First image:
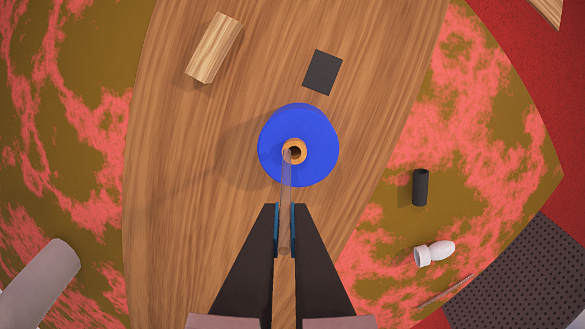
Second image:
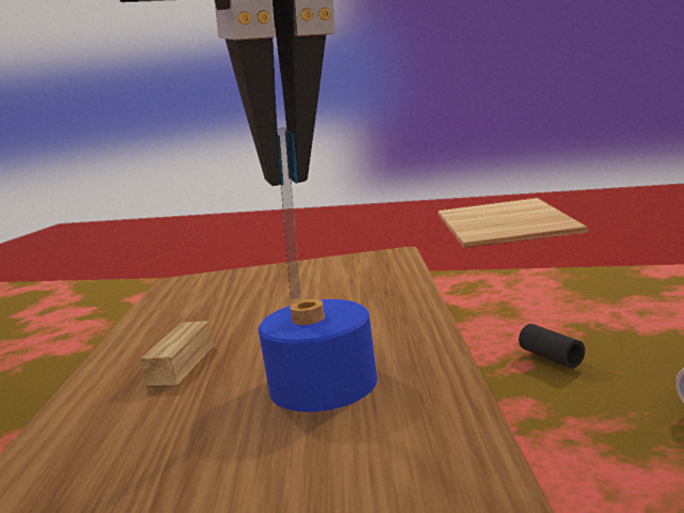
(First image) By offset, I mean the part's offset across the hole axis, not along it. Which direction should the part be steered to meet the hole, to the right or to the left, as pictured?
It should be steered to the right.

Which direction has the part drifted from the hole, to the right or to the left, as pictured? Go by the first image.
It has drifted to the left.

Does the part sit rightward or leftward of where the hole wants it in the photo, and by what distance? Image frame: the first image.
Leftward, 5 mm

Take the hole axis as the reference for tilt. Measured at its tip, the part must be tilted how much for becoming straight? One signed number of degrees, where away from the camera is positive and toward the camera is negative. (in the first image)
+8°

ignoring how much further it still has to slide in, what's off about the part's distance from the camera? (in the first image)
it's too close

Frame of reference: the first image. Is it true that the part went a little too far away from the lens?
No

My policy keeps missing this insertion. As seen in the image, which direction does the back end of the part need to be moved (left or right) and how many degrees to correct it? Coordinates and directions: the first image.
Left, 3 degrees
